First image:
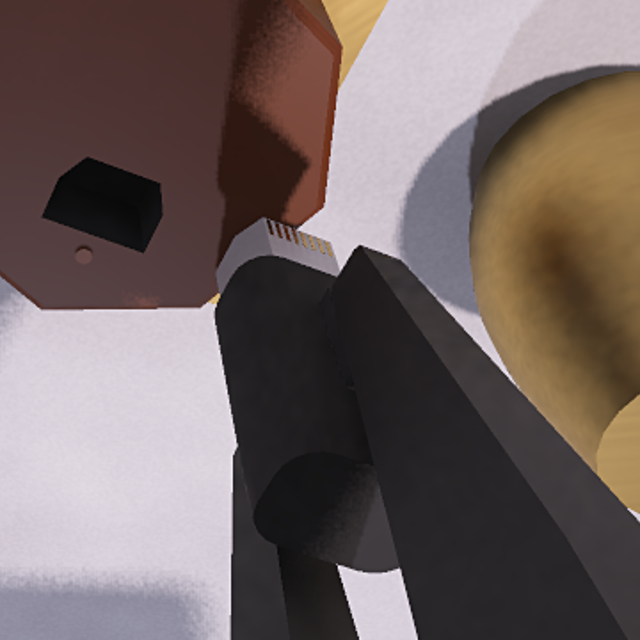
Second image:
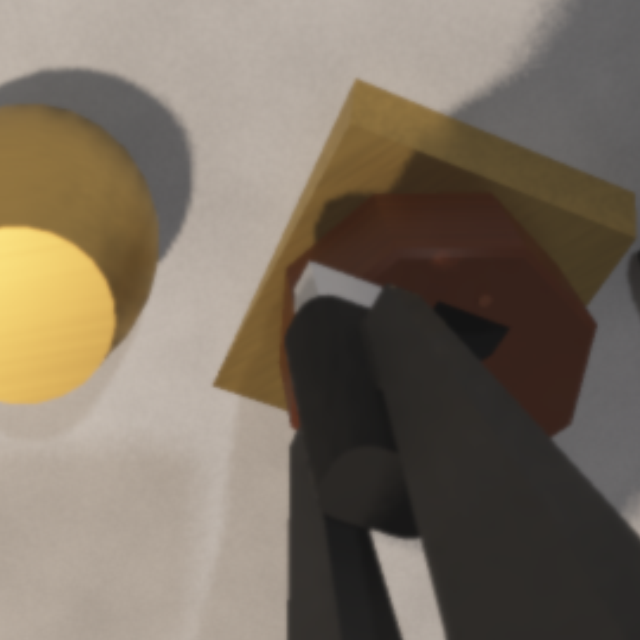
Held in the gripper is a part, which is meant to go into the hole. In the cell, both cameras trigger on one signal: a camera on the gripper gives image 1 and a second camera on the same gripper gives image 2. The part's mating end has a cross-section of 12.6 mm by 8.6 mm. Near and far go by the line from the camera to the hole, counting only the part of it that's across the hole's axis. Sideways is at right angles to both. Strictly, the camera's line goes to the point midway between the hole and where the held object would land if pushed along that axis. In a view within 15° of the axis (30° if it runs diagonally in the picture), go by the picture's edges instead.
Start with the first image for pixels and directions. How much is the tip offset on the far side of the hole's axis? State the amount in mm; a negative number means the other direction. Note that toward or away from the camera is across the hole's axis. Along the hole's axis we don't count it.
11.4
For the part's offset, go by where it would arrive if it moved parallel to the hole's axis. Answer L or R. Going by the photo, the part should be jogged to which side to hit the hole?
L
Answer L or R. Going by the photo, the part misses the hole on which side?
R
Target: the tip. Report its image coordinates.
(279, 259)
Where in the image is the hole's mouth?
(108, 203)
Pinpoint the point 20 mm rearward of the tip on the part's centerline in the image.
(304, 352)
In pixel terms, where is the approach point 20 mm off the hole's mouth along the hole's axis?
(115, 294)
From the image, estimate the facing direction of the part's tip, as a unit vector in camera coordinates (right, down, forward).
[0.01, -0.58, 0.82]
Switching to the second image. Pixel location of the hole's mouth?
(459, 337)
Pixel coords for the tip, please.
(333, 297)
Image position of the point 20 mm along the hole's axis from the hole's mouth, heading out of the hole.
(492, 411)
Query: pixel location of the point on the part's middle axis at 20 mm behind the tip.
(354, 369)
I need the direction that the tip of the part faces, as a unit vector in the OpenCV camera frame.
[0.01, -0.58, 0.82]
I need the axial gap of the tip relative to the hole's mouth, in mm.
0.2
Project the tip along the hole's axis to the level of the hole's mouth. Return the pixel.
(333, 296)
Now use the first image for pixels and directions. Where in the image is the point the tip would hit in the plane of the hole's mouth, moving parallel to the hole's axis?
(279, 258)
